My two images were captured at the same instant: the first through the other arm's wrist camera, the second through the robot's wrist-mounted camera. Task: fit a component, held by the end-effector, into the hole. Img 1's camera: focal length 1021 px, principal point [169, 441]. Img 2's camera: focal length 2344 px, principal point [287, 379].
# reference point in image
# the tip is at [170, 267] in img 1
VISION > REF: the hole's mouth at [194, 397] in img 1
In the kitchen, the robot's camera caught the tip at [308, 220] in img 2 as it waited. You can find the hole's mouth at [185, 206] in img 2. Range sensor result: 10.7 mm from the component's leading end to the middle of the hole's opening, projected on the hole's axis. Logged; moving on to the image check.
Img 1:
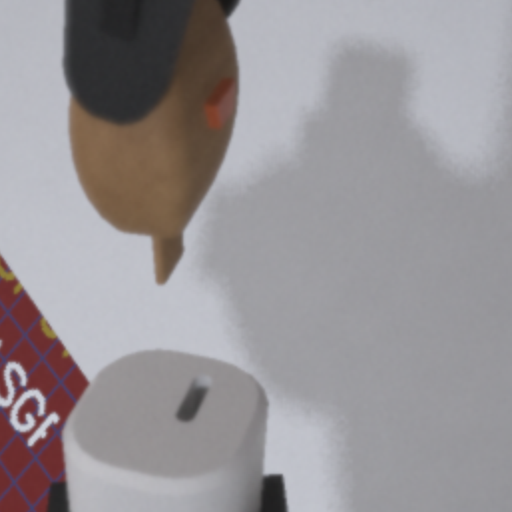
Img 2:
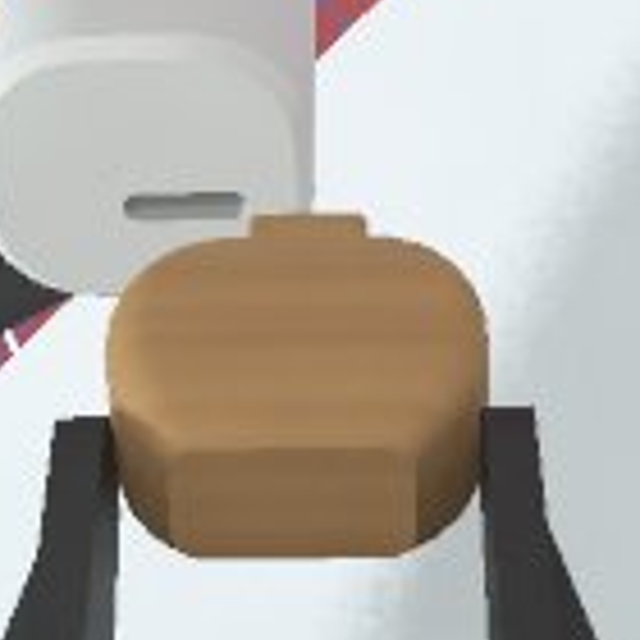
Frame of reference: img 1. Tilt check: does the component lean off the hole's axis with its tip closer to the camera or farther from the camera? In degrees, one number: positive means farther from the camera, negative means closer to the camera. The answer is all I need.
0
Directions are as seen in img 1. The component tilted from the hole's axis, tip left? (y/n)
No
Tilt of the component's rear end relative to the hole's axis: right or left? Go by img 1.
Left
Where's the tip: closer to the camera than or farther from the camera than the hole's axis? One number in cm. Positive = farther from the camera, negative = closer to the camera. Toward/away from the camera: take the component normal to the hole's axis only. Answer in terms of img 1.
+1.01
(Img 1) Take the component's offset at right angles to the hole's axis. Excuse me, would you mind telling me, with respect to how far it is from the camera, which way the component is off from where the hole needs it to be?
Too far from the camera
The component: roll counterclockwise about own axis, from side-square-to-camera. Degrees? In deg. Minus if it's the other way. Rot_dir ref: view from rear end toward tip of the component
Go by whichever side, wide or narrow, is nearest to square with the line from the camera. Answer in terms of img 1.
-21
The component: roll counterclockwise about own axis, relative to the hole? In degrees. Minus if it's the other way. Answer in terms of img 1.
0
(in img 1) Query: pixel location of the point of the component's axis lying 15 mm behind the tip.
[160, 144]
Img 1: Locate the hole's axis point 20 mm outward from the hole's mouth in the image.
[196, 243]
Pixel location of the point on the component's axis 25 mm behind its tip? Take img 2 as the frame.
[294, 456]
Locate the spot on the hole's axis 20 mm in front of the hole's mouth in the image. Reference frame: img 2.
[170, 386]
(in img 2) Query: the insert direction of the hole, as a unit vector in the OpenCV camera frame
[0.01, -0.62, 0.79]
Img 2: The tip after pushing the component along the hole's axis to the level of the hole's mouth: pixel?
[309, 131]
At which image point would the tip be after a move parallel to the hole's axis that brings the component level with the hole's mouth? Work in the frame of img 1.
[170, 344]
